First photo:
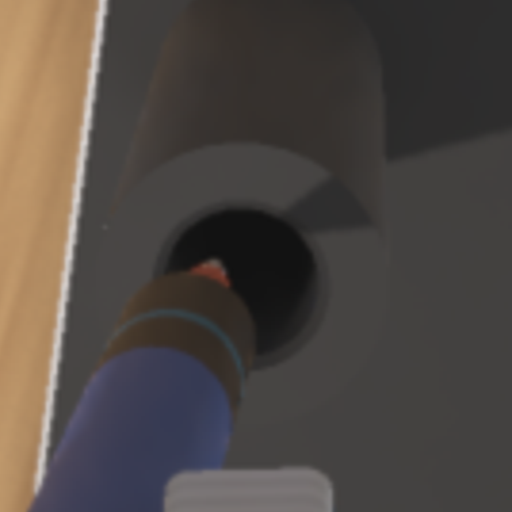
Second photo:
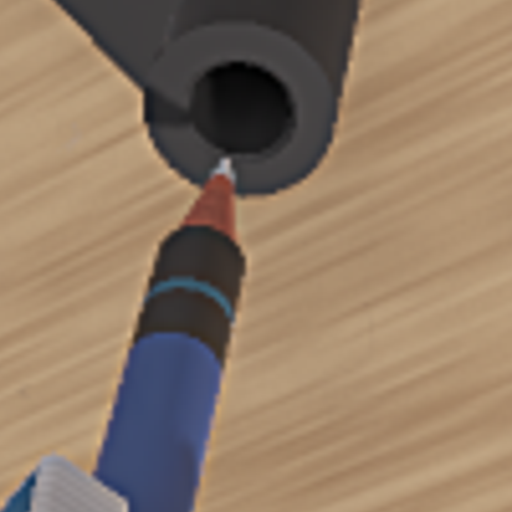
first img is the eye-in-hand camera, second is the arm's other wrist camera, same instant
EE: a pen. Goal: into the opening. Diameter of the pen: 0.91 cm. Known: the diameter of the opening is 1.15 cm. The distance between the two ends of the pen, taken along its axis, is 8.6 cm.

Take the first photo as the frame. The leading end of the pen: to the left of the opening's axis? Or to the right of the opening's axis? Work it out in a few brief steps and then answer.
Leading end at (214, 266), opening at (241, 286)
Gap along the axis ≈ 5.4 mm
Pushed straight in, it lands at (217, 246)
Its miss has a component of 29.2 px left
Scale that way ≈ 13.63 px/mm
Offset = 29.2 / 13.63 = 2.1 mm
So: Left
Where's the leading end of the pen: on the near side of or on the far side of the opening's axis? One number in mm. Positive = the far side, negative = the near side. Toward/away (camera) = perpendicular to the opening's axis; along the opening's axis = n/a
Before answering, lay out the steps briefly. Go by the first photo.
The first photo: leading end at (214, 266), opening at (241, 286)
The second photo: leading end at (226, 161), opening at (238, 112)
Let g be the gap along the axis, d the offset away from the first photo's camera, and s the offset to the right in the first photo
s ≈ -2.1 mm
In the first photo it looks -1.1 mm out along the axis: 0.28 g + 0.96 d + 0.02 s = -1.1
In the second photo it looks 5.5 mm out along the axis: 0.45 g - 0.74 d - 0.49 s = 5.5
Solving: g = 5.5 mm, d = -2.7 mm
So: -2.7
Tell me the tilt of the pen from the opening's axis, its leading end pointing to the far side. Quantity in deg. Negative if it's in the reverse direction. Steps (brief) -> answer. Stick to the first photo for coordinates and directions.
If it were straight, the pen would be seen about 16° from end-on
It's seen about 15° from end-on
Its tail end leans 16 - 15 = 1° to the near side, so its leading end points to the far side
So: +1
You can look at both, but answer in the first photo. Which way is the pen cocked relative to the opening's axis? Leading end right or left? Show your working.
Leading end at (214, 266)
50 mm back along its center line: (132, 479)
If it were straight, that would be at (172, 509)
The difference has a component of 43.3 px left
At about 17.95 px/mm, that's 43.3 / 17.95 = 2.4 mm
Its tail end leans asin(2.4 / 50) = 3° that way, so its leading end points right
So: Right
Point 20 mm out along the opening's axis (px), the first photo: (229, 368)
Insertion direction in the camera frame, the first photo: [0.05, -0.20, 0.98]
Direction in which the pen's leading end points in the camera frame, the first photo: [0.09, -0.17, 0.98]
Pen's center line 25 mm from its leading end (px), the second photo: (193, 290)
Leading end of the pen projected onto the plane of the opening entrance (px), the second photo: (233, 139)
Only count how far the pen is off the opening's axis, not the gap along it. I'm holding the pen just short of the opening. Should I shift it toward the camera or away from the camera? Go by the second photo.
I should shift it toward the camera.
